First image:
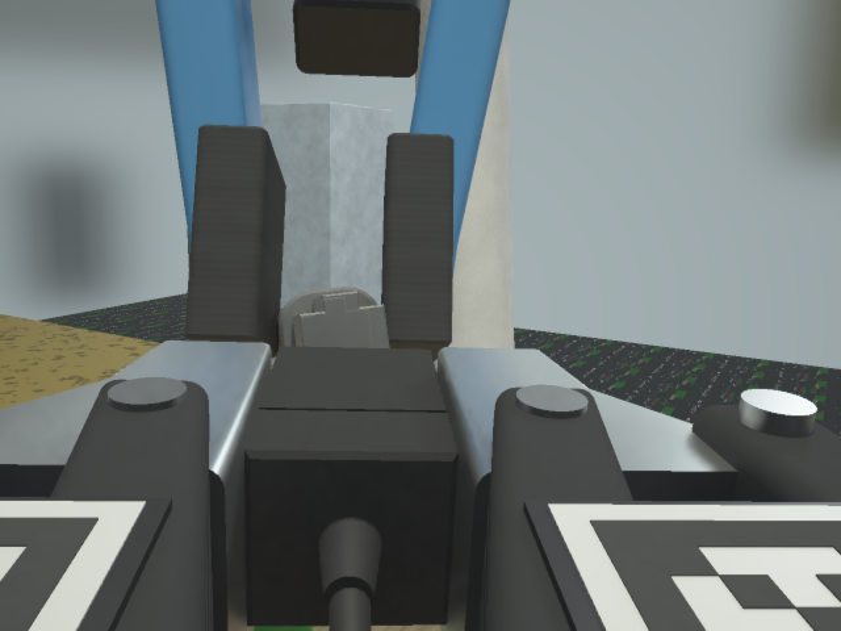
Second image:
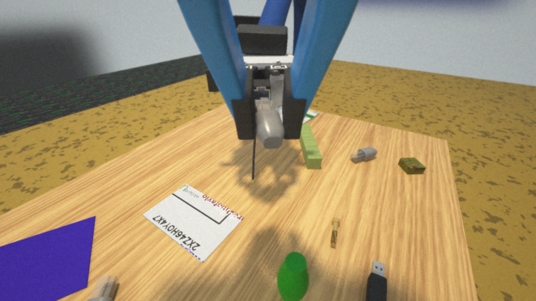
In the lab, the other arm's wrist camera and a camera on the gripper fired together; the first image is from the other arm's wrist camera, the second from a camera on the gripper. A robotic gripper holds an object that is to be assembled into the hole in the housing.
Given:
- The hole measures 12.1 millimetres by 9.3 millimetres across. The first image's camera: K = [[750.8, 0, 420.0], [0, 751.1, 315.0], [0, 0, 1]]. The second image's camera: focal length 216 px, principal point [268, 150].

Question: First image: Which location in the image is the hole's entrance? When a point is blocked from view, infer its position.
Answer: [353, 412]

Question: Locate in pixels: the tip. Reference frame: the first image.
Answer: [345, 333]

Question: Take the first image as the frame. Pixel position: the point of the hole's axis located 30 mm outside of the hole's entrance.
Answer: [356, 328]

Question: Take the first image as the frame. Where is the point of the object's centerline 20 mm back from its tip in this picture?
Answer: [329, 333]

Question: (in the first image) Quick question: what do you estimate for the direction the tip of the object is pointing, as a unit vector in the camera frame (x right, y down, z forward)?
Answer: [0.22, -0.02, -0.97]

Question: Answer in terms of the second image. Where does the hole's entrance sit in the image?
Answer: [261, 95]

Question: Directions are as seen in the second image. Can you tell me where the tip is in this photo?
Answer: [263, 104]

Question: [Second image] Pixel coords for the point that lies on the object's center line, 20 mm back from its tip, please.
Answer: [268, 123]

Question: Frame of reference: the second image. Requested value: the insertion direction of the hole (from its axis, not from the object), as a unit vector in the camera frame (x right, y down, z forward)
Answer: [-0.02, -0.50, 0.87]

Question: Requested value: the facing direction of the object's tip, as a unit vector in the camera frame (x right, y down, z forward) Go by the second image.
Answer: [-0.16, -0.72, 0.67]

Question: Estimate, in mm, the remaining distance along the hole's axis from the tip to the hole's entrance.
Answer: 25.0 mm

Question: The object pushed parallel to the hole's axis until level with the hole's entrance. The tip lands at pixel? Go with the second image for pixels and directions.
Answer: [263, 94]

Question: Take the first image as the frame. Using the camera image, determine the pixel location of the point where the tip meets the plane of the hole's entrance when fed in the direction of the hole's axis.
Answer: [339, 405]

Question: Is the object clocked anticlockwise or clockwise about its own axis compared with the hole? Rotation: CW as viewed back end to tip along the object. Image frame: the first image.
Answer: clockwise

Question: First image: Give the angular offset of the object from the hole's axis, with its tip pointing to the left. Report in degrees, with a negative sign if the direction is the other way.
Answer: -8

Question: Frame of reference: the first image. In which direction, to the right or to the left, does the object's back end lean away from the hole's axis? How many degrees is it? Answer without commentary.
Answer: 8° left

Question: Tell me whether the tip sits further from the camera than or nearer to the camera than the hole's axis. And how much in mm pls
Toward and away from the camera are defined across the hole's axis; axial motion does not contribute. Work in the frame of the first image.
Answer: 0.7 mm nearer

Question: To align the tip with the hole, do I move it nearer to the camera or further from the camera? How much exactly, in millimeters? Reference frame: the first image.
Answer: 0.7 mm further

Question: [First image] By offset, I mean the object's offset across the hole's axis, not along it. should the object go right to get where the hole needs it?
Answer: yes

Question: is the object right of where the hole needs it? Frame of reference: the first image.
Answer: no

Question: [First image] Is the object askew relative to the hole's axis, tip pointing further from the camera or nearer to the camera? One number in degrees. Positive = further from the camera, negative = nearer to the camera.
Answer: -17

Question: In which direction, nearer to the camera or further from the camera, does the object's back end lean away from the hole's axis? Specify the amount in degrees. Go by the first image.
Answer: 17° further

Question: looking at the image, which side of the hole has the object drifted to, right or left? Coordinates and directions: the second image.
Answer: right

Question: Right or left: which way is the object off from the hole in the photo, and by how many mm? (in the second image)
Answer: Right, 1.4 mm
